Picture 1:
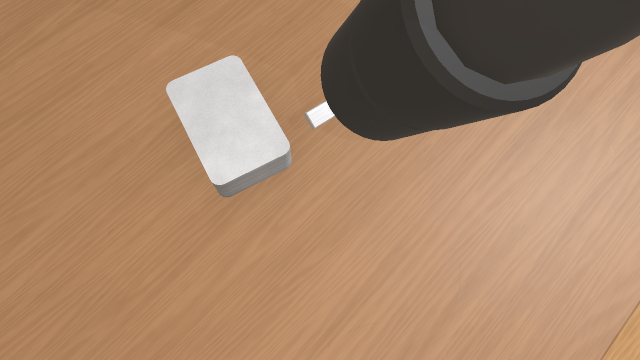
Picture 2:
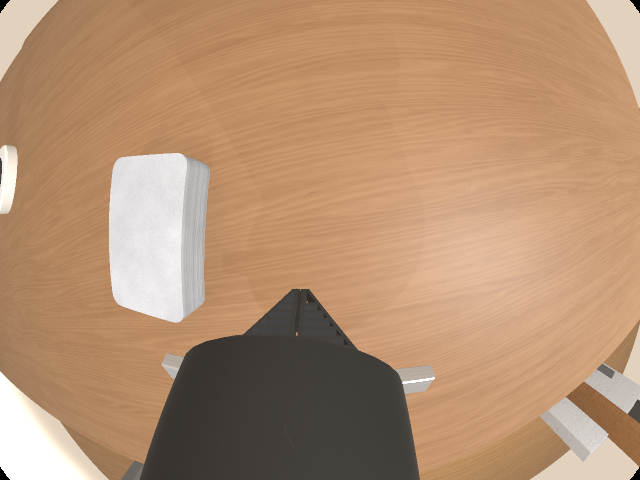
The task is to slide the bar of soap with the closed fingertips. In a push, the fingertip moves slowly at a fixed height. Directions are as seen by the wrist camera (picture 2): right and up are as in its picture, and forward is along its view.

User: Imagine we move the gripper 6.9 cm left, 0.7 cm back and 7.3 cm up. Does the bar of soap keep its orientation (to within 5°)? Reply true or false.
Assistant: false

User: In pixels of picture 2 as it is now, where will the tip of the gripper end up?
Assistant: [169, 147]
